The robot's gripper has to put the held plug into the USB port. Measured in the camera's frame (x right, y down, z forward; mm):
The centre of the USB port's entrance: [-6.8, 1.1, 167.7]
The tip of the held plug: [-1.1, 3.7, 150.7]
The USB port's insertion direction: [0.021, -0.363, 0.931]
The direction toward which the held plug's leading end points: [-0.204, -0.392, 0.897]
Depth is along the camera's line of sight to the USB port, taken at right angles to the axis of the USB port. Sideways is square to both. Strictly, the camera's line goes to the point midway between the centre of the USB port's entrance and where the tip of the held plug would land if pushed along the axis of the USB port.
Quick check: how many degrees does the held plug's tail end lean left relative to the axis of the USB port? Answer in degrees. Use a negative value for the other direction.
-13.2

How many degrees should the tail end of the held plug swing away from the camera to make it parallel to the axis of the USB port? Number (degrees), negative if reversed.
-0.7

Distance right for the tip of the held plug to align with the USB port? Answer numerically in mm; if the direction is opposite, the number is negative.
-6

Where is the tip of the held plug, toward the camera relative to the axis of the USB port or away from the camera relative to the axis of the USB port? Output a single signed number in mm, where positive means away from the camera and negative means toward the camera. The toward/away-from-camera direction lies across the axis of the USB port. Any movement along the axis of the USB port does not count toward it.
-4
